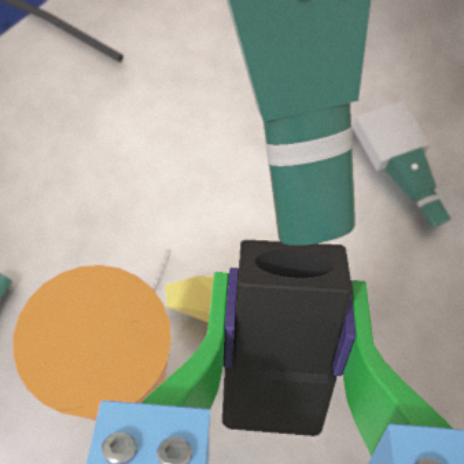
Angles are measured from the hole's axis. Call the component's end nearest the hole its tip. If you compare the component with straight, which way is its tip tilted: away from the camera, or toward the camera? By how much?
Toward the camera, 6 degrees

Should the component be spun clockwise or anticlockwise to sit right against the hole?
clockwise

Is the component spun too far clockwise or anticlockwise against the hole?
anticlockwise

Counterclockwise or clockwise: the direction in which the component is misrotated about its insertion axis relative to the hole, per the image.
counterclockwise

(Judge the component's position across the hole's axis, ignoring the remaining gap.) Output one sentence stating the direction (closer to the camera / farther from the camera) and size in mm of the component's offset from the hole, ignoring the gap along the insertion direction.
The component is 3.4 mm closer to the camera.

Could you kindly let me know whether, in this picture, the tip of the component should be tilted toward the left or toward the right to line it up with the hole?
The tip should be tilted toward the left.

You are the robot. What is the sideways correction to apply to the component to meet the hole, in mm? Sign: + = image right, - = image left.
-3.1 mm
